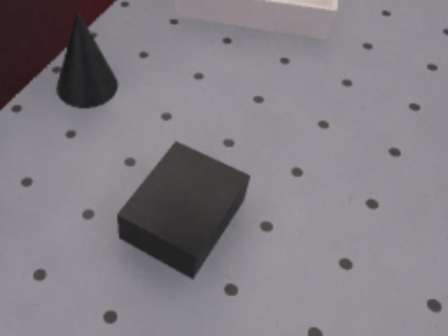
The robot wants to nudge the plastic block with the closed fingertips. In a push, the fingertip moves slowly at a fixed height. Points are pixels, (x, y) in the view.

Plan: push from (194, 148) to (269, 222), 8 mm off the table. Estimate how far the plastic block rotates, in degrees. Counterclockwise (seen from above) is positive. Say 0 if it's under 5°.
-20
